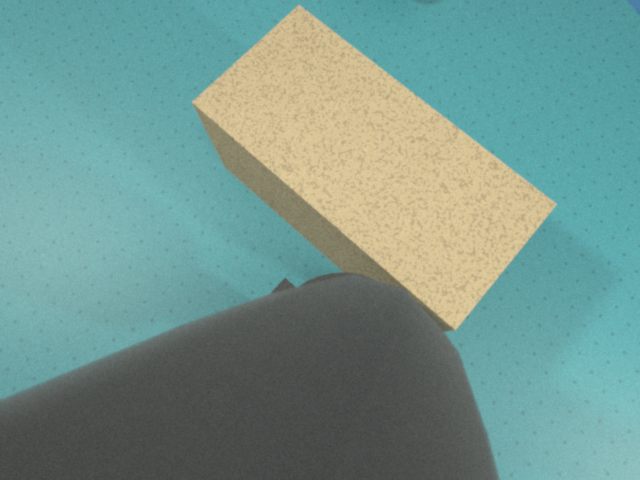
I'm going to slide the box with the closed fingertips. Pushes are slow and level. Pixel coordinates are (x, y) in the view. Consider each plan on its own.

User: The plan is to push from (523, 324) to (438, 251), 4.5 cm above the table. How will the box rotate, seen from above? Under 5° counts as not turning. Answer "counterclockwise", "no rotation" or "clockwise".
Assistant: no rotation

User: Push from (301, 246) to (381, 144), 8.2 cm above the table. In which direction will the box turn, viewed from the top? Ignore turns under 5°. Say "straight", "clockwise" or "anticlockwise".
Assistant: straight
